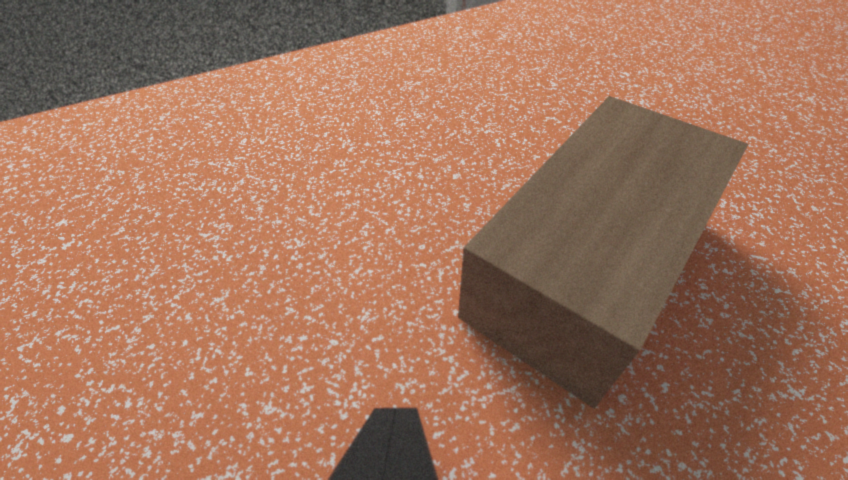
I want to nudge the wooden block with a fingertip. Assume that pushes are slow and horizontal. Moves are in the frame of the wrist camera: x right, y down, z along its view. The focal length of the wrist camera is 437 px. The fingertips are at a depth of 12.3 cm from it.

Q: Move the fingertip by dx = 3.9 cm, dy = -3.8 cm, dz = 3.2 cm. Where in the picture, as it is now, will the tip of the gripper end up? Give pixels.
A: (511, 272)

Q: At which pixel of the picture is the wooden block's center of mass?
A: (602, 231)

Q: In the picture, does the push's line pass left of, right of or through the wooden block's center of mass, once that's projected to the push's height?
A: Left of it

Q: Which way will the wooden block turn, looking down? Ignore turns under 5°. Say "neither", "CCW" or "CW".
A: CW
